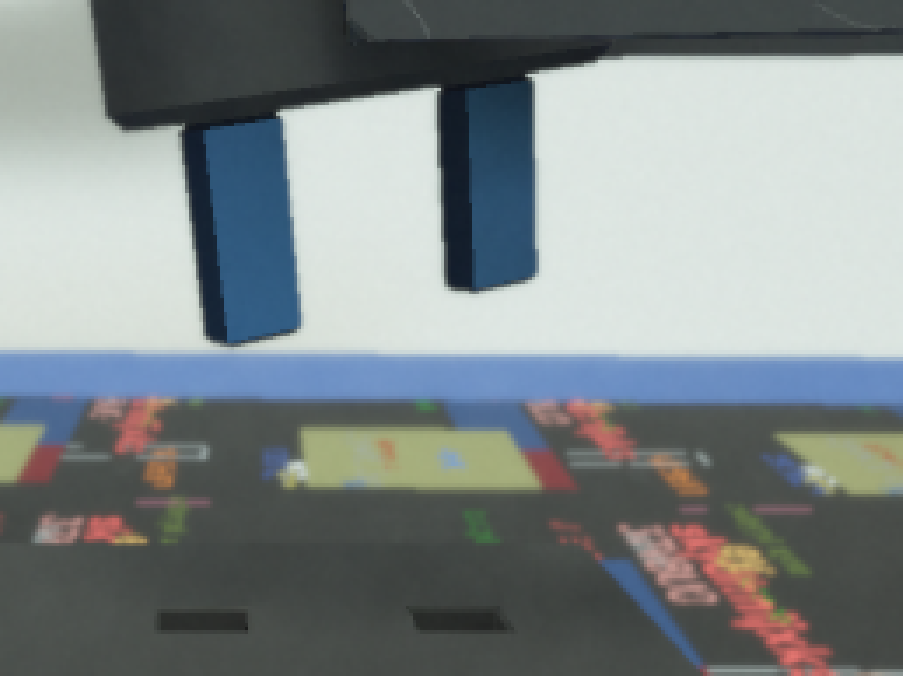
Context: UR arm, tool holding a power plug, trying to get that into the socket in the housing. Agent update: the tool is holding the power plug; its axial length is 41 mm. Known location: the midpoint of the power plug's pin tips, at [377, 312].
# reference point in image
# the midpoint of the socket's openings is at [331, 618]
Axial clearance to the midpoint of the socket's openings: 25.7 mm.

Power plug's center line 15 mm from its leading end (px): [363, 104]
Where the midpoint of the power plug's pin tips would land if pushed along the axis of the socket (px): [358, 617]
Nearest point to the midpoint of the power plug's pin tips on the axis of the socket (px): [347, 312]
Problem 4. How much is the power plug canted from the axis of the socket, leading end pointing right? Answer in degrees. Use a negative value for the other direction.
8
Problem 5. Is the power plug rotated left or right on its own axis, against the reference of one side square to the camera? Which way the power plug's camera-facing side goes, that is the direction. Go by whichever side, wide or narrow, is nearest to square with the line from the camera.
Right
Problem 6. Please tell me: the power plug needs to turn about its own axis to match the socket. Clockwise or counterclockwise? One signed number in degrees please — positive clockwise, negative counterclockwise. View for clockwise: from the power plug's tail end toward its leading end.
25
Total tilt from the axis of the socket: 8 degrees
